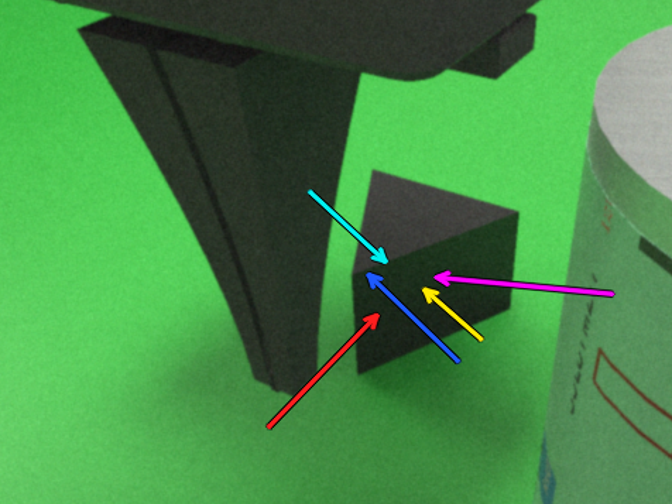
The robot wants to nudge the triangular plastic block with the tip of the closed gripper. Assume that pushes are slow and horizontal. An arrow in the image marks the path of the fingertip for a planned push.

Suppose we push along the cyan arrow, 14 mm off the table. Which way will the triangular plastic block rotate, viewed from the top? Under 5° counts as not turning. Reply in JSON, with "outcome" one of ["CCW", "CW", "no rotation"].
{"outcome": "CW"}
